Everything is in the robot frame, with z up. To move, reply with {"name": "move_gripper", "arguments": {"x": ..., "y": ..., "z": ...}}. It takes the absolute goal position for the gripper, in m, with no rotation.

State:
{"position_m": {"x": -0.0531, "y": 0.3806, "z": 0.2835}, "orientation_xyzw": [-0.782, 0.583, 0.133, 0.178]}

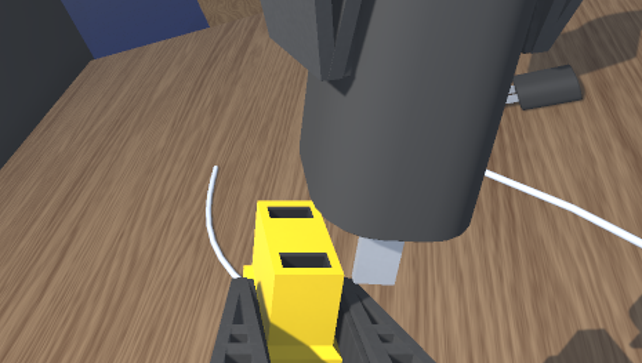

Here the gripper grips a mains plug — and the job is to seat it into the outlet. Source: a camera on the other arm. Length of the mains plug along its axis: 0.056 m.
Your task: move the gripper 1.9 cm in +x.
{"name": "move_gripper", "arguments": {"x": -0.0341, "y": 0.3806, "z": 0.2835}}
